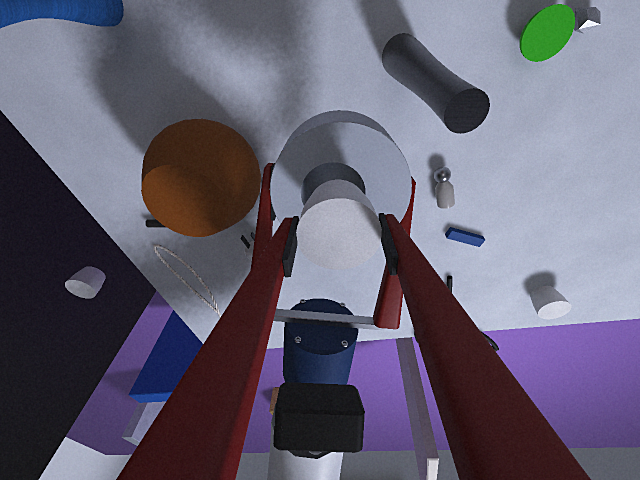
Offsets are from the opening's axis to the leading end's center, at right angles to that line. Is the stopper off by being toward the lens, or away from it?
Away from the lens, 1 mm.

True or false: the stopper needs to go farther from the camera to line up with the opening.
False

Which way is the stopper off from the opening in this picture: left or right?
right

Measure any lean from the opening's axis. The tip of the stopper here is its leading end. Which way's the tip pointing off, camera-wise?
Toward the camera.
